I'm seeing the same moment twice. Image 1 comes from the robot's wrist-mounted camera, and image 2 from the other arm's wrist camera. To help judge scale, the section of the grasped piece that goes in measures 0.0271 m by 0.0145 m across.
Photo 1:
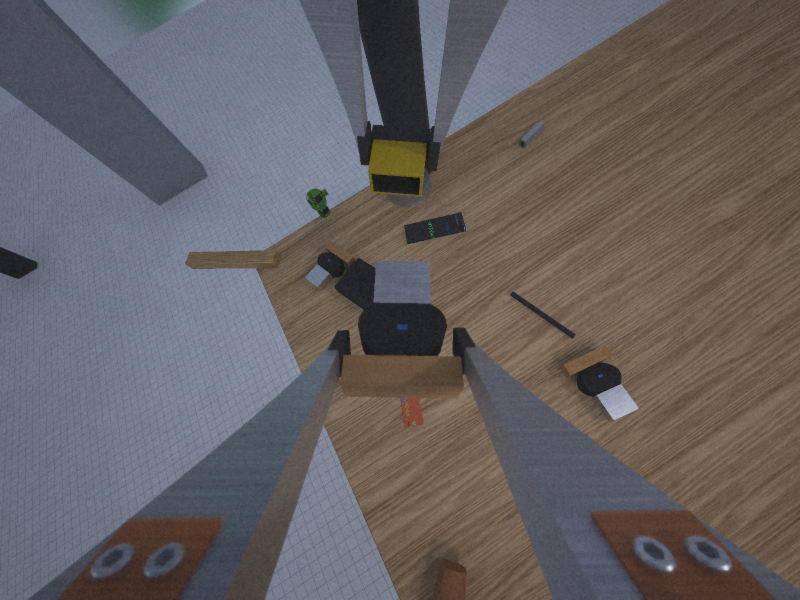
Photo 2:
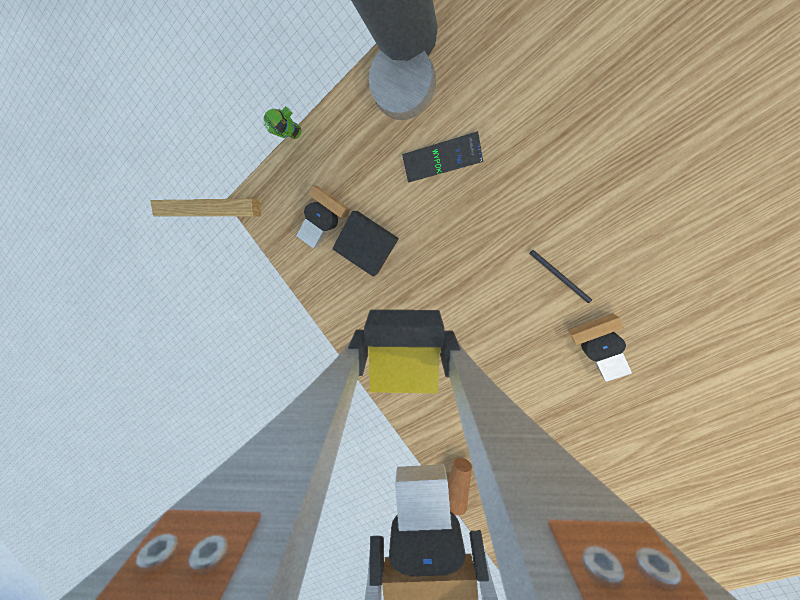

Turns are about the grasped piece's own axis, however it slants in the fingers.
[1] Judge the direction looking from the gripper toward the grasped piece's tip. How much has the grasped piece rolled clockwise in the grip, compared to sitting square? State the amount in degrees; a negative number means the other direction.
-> 1
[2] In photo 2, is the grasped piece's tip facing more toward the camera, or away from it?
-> Toward
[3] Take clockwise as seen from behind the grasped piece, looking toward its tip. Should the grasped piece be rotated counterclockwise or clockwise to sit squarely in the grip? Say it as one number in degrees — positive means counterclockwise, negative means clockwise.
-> 1
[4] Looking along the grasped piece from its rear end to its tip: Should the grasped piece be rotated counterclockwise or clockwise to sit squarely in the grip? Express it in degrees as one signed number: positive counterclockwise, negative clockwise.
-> 1
